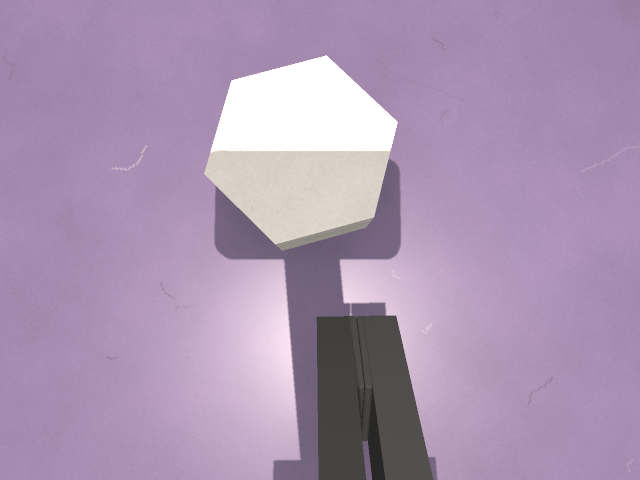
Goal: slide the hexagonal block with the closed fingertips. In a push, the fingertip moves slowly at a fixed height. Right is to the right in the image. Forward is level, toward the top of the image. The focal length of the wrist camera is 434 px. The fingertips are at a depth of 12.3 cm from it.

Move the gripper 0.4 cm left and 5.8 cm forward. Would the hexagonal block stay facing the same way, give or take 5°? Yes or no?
No
